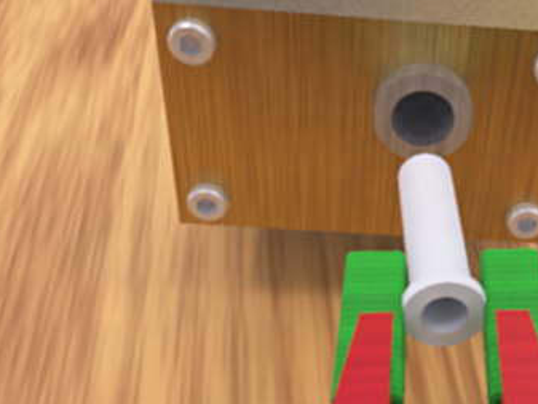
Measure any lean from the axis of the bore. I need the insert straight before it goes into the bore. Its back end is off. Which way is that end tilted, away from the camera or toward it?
Toward the camera.

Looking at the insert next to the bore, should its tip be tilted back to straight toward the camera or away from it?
Its tip should be tilted back toward the camera.

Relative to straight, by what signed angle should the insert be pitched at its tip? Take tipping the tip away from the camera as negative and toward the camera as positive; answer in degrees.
+2°

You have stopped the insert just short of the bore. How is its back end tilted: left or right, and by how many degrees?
Right, 4°

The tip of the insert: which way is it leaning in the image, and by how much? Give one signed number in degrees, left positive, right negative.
4°

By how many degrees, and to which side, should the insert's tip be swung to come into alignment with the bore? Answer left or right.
4 degrees, right

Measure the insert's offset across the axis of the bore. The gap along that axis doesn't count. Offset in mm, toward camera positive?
-3.6 mm

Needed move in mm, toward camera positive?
3.6 mm
